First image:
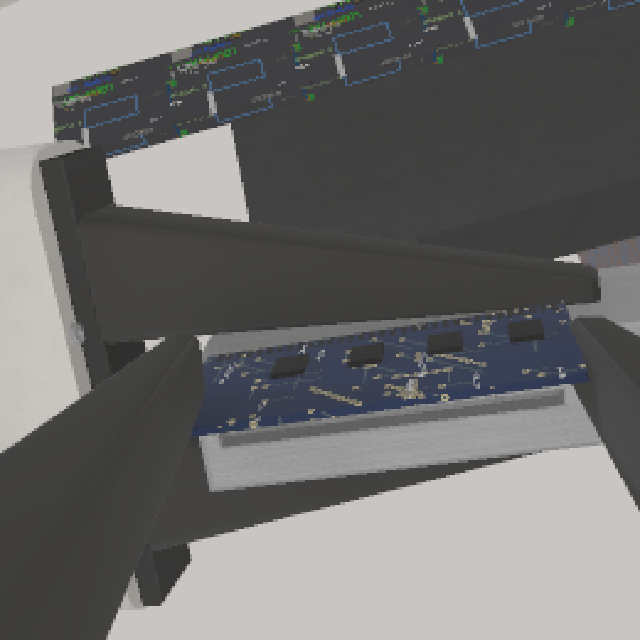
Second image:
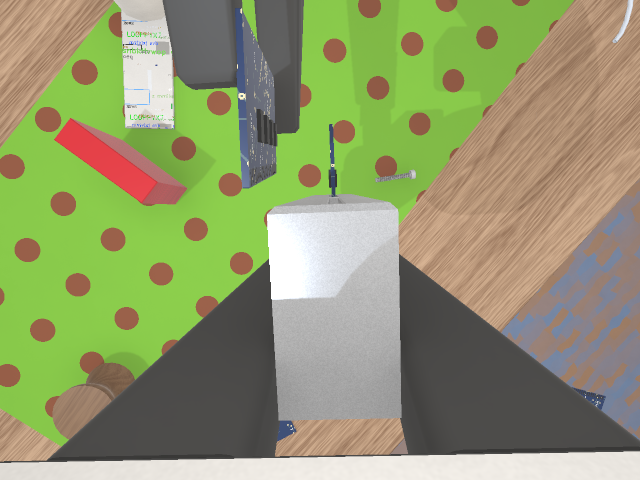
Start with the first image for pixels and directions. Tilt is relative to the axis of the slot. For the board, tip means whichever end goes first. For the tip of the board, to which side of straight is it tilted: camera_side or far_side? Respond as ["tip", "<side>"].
["tip", "camera_side"]
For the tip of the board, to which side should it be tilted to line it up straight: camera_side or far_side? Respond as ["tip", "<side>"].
["tip", "far_side"]
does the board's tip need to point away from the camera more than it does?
yes
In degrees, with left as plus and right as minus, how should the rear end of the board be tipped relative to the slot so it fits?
-4.7°
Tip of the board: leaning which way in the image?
Right
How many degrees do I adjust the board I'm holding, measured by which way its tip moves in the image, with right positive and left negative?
-4.7°
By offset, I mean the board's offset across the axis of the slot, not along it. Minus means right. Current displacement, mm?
0.9 mm
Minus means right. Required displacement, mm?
-0.9 mm
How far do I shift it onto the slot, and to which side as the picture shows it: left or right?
0.9 mm to the right
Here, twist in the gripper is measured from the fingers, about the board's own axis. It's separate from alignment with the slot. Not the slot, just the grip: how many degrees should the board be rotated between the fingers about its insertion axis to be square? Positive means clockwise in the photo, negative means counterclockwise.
8.1°
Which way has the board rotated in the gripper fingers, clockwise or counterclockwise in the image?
Counterclockwise
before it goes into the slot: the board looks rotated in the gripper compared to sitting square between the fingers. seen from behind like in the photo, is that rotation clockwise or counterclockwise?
counterclockwise
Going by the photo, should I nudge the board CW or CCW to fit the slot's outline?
Nudge it 3.0° CW.
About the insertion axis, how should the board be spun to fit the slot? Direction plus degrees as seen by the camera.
CW 3.0°
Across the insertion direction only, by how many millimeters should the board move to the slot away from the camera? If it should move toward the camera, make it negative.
+20.5 mm
